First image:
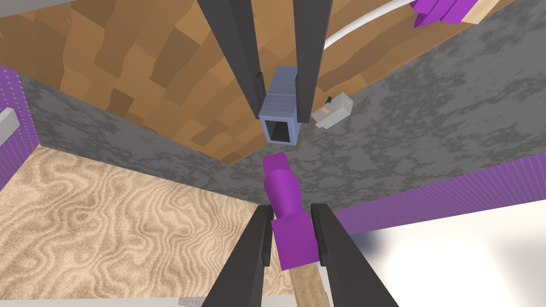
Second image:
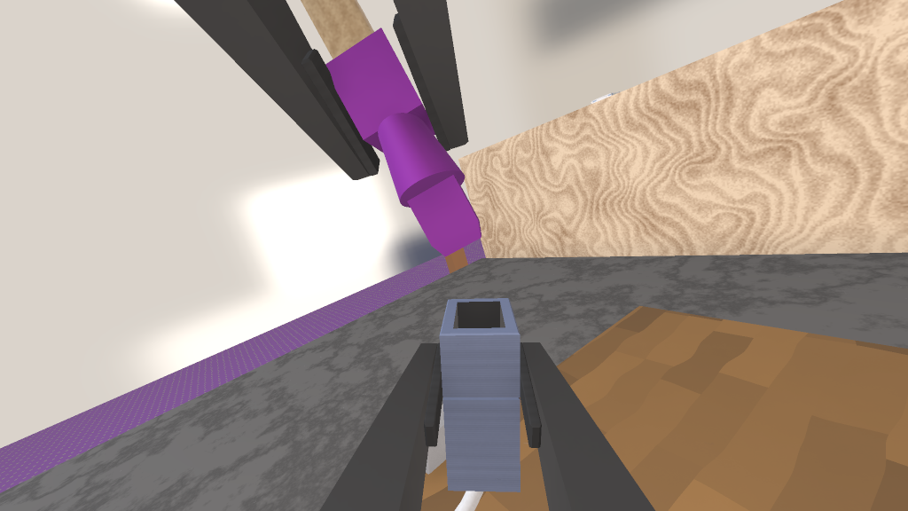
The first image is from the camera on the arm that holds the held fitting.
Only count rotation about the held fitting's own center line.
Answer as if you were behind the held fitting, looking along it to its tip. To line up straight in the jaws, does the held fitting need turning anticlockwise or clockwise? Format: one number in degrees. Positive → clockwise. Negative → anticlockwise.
4

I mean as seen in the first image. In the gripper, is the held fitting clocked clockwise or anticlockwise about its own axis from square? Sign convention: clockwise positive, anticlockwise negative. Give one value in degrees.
-4
